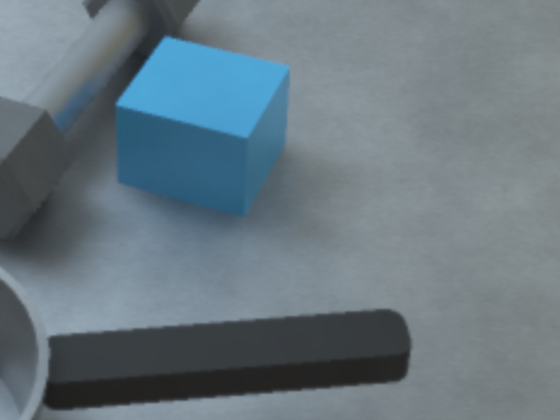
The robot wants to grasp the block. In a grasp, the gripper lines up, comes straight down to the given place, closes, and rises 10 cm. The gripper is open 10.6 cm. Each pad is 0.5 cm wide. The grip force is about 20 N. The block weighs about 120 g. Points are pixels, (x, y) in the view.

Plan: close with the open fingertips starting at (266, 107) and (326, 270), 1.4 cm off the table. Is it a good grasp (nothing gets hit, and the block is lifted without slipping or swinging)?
No
